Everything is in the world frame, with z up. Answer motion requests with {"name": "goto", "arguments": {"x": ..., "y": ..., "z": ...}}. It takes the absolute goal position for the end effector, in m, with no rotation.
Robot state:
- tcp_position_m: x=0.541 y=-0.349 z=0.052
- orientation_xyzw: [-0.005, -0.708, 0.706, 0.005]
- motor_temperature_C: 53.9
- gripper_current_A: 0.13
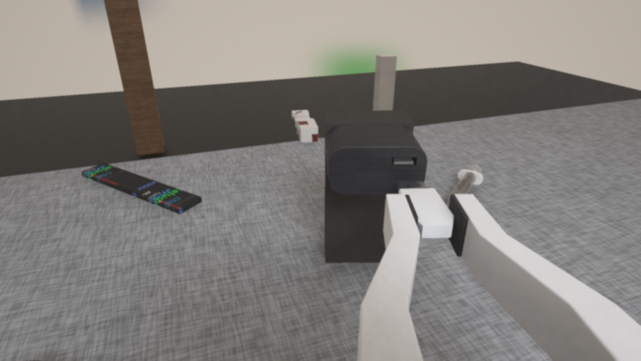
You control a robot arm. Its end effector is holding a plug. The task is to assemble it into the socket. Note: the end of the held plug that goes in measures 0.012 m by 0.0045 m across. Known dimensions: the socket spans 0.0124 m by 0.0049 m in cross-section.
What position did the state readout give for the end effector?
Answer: x=0.541 y=-0.349 z=0.052
